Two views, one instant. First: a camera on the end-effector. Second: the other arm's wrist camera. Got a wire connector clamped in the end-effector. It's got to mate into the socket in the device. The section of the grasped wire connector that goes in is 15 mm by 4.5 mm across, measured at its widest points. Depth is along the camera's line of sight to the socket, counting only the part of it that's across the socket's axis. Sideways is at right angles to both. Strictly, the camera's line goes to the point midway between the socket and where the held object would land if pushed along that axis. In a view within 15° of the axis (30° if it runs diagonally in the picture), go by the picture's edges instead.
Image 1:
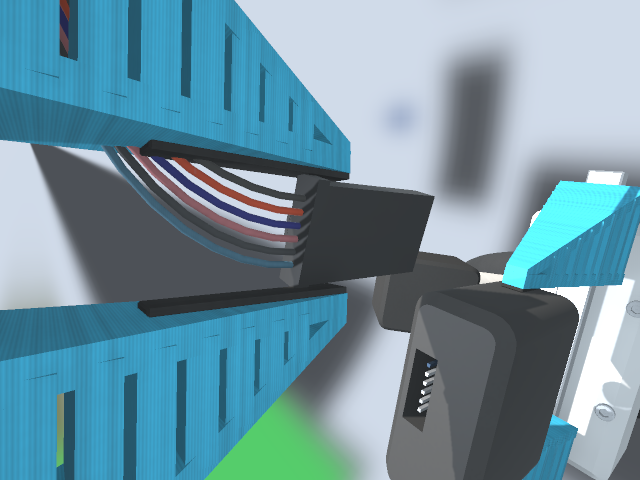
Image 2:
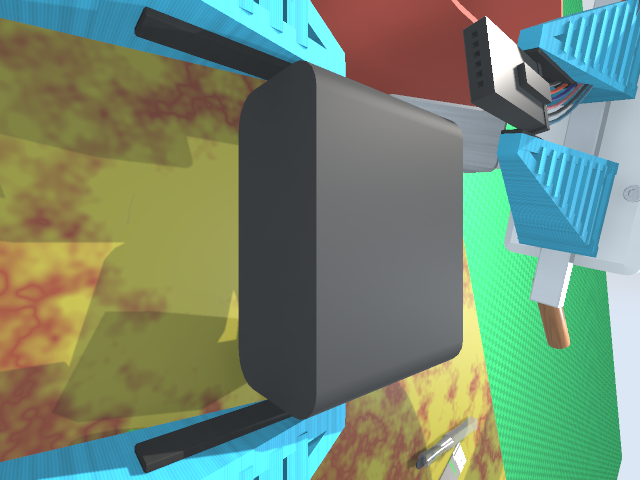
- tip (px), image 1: (414, 231)
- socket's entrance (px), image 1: (419, 389)
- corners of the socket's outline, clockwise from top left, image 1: (416, 348), (438, 360), (422, 432), (402, 416)
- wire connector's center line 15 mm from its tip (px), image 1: (359, 232)
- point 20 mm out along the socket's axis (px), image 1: (345, 422)
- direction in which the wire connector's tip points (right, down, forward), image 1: [0.78, -0.02, 0.62]
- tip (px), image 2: (477, 59)
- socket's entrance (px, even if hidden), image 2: (439, 225)
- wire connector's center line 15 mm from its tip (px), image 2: (511, 84)
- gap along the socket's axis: 2.7 mm
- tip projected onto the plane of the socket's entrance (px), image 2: (470, 54)
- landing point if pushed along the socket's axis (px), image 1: (423, 231)
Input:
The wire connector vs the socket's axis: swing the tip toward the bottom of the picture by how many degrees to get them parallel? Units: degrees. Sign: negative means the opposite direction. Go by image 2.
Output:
1
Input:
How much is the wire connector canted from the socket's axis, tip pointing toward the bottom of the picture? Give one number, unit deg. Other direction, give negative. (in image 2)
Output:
-1
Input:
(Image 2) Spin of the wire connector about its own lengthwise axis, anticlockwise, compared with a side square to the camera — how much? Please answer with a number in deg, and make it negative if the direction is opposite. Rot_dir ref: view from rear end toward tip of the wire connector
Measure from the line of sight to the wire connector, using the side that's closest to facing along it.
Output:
34
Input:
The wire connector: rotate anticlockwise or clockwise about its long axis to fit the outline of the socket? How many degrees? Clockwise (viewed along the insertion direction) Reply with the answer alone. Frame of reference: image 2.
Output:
7° anticlockwise
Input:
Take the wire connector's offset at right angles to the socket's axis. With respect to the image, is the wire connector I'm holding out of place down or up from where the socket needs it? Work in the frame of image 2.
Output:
up
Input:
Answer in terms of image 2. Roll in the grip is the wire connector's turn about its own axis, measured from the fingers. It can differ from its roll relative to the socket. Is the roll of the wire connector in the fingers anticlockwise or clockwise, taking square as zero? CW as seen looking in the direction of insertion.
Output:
clockwise
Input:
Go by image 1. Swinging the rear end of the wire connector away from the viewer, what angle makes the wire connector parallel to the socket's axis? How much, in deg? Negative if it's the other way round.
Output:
-1
